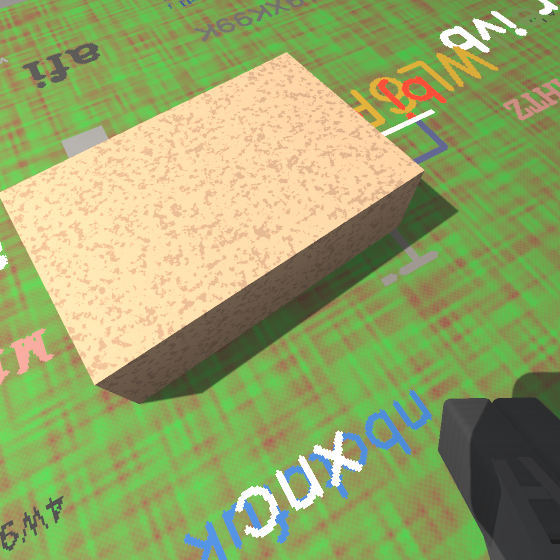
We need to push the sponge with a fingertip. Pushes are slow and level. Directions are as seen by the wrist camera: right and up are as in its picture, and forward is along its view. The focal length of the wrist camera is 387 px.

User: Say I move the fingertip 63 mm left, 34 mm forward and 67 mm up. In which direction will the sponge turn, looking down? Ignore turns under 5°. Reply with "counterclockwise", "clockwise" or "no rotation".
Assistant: counterclockwise

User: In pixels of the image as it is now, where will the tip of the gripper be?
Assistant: (228, 171)
